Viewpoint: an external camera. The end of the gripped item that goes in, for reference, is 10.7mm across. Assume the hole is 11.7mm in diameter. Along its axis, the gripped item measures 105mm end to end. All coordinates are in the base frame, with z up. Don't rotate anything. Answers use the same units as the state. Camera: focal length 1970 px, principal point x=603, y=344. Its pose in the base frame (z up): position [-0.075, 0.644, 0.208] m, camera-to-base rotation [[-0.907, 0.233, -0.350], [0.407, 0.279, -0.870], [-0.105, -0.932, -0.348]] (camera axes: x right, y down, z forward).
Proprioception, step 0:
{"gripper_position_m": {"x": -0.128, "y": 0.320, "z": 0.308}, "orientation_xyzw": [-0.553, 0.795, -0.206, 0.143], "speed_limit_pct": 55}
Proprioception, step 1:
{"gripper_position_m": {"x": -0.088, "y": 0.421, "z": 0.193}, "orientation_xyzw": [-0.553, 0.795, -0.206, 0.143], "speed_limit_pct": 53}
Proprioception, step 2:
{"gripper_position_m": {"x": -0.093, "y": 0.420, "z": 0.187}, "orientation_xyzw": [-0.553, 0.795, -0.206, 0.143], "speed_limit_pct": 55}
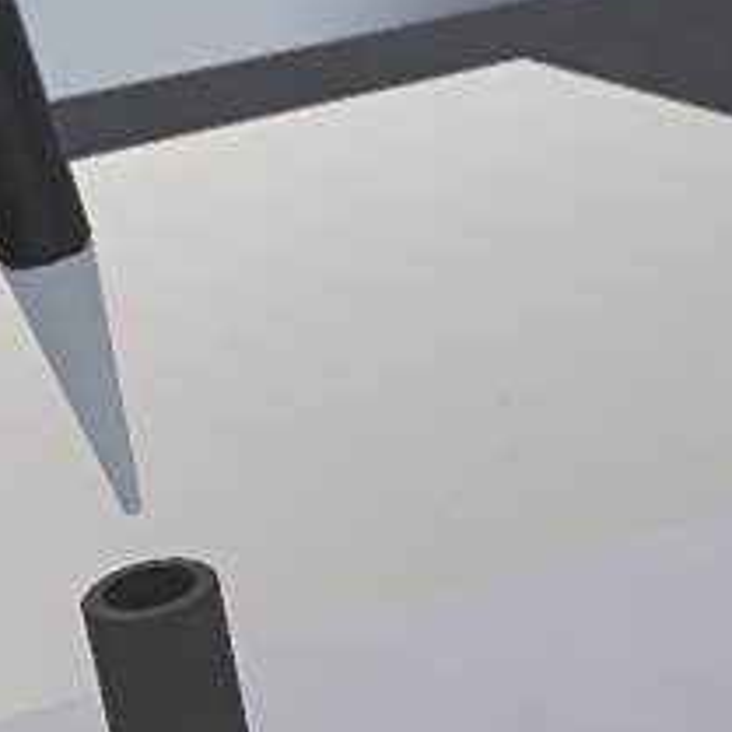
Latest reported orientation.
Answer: [-0.553, 0.795, -0.206, 0.143]
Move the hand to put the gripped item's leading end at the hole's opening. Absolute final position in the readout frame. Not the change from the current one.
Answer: {"x": -0.093, "y": 0.420, "z": 0.177}
